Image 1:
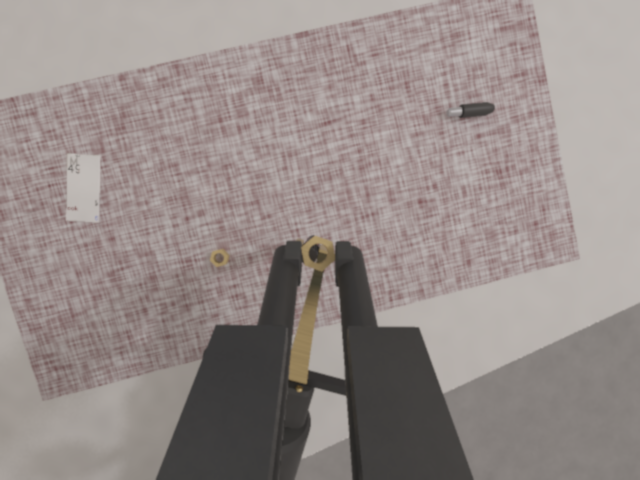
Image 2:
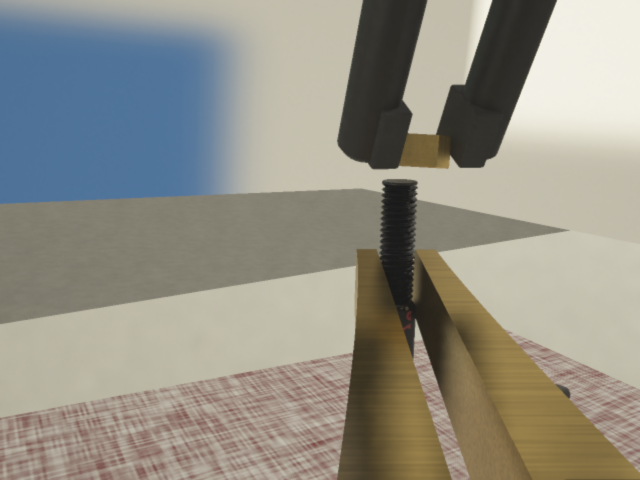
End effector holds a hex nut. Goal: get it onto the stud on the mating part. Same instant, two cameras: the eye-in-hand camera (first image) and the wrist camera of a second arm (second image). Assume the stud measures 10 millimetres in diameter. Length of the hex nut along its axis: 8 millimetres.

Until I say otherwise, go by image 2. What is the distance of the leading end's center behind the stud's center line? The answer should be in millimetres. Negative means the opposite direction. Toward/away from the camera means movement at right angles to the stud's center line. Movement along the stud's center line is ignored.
+4.0
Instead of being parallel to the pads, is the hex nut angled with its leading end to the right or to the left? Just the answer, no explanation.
left
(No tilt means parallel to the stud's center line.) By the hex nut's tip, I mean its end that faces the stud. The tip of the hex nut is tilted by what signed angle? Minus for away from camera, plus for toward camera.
+5°
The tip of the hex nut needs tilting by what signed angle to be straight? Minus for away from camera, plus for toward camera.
-5°
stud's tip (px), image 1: (308, 255)
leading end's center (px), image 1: (317, 253)
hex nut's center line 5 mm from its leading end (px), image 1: (318, 253)
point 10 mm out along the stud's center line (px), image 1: (307, 258)
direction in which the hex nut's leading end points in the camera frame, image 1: [-0.07, 0.01, 1.00]
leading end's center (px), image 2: (414, 166)
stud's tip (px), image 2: (400, 180)
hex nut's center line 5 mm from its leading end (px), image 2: (416, 148)
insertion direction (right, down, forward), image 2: [-0.01, 0.98, 0.22]
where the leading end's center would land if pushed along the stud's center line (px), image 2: (414, 179)
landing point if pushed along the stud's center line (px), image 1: (317, 252)
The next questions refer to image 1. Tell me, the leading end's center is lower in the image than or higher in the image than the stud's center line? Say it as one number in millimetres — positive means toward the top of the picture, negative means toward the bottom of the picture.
+1.9
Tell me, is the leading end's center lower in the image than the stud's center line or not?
no
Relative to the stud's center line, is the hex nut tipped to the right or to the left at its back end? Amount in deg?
right, 4 deg
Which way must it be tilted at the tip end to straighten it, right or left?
right
